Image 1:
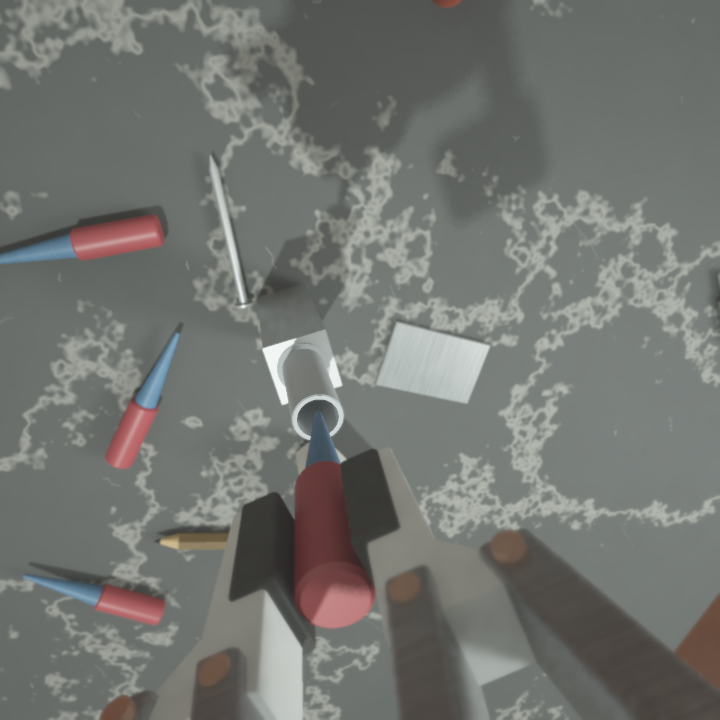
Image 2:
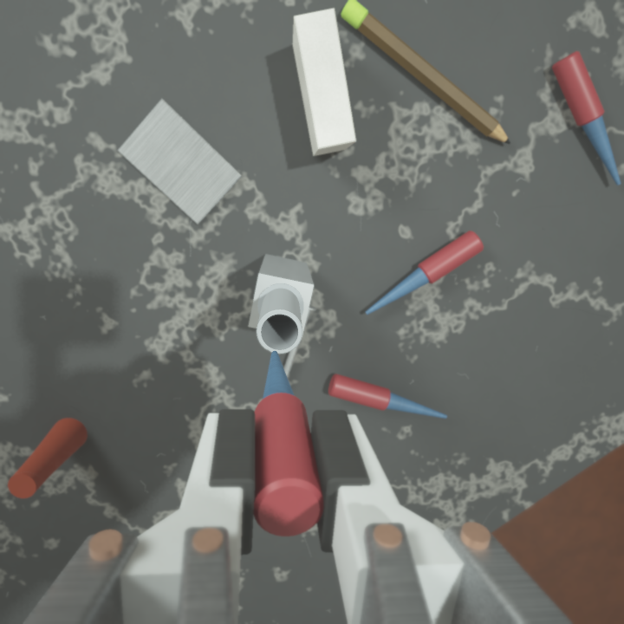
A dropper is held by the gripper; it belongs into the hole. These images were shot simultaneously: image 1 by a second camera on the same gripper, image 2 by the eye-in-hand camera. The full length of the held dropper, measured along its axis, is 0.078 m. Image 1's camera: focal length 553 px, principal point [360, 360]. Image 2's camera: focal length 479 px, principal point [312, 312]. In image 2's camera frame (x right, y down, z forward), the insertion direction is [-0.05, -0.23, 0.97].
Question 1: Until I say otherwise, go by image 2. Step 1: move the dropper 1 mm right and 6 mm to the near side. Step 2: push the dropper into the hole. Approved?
No. Tilt the dropper's tail end 4° left and 5° to the near side, pivoting on its tip. Then make that move, and guide it straight in.
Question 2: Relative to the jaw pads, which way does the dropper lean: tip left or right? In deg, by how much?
0°
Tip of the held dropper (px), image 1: [318, 414]
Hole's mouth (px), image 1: [318, 418]
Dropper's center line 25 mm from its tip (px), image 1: [321, 453]
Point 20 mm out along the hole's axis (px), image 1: [327, 450]
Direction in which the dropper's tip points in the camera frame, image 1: [-0.11, -0.32, 0.94]
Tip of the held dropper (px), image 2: [274, 353]
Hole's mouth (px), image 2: [279, 332]
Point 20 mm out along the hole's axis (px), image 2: [278, 349]
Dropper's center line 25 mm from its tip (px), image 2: [277, 386]
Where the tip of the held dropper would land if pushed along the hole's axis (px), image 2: [275, 346]
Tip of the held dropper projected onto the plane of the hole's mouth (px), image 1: [314, 402]
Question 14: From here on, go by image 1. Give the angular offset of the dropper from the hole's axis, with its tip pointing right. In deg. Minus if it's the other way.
4
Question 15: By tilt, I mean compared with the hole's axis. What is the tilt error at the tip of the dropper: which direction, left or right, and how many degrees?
Right, 4°
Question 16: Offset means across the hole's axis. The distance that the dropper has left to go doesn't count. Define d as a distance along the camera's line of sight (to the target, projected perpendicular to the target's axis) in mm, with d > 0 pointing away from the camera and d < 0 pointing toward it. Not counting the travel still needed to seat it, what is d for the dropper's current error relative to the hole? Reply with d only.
-6
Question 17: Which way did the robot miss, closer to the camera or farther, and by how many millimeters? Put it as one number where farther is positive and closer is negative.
-6 mm
